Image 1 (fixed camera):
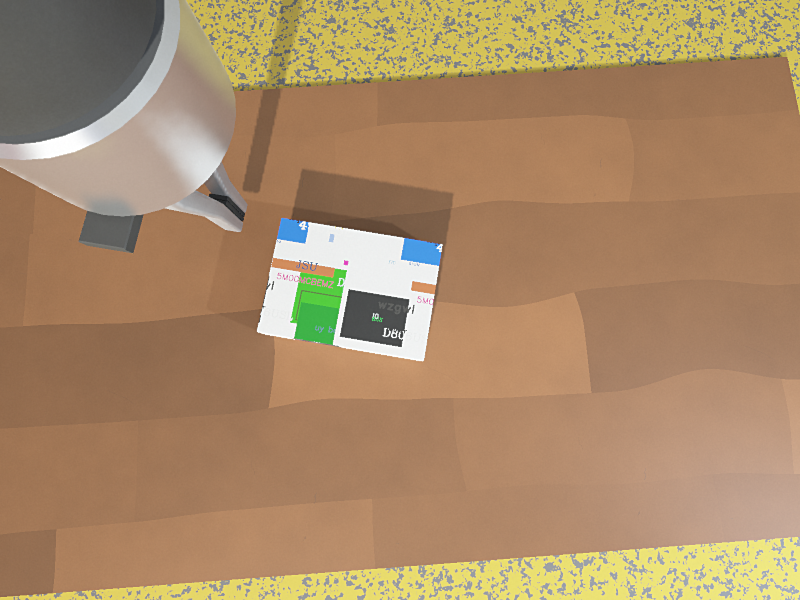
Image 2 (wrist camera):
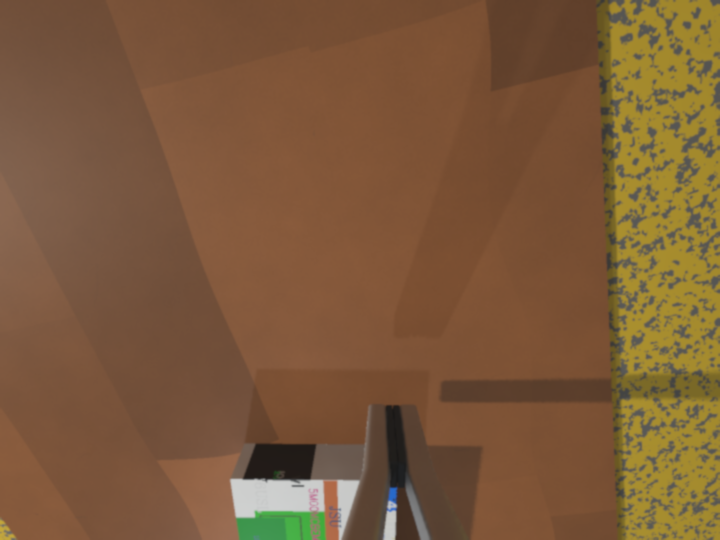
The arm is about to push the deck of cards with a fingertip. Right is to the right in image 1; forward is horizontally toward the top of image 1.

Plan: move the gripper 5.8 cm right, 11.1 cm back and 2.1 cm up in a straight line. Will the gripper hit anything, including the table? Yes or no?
No
